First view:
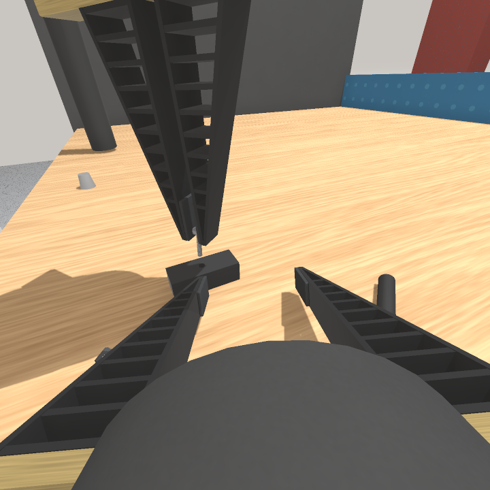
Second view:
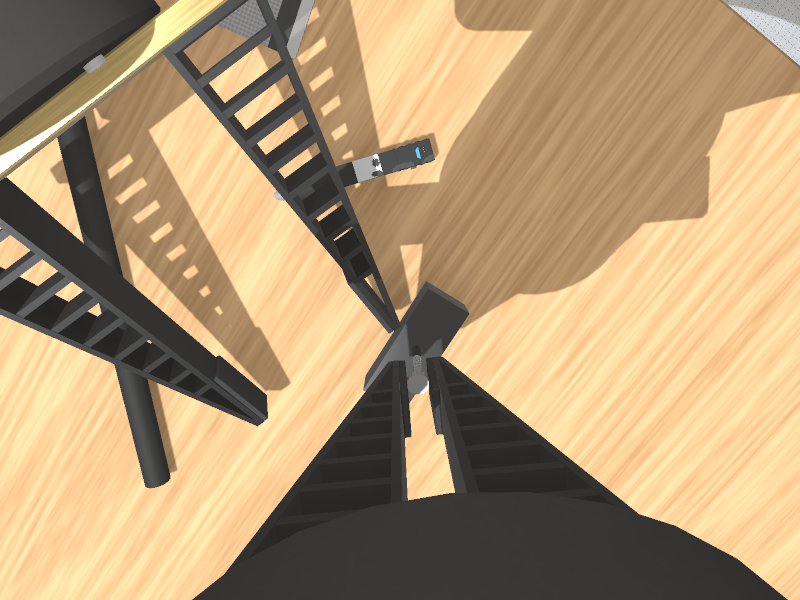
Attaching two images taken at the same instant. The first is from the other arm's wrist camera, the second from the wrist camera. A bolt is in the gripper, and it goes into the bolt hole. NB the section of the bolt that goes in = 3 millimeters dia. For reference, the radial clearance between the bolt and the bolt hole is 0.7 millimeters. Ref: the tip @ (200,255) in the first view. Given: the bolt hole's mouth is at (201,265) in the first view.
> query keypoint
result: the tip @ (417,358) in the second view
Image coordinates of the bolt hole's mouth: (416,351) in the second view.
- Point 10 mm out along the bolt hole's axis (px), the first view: (200,253)
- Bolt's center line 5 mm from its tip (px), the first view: (199,248)
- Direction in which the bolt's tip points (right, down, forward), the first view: [-0.03, 0.86, 0.51]
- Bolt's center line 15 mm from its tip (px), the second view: (417,378)
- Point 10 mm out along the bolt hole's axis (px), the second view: (417,361)
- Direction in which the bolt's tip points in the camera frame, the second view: [0.02, -0.30, 0.96]
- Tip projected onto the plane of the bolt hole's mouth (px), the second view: (416,350)
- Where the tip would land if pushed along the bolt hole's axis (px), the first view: (201,265)
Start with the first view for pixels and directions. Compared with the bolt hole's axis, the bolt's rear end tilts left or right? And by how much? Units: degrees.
Right, 4°
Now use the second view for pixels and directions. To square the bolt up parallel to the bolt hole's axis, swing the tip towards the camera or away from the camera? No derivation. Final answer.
Away
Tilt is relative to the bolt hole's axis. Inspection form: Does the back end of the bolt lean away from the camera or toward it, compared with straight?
The back end leans 4° away from the camera.
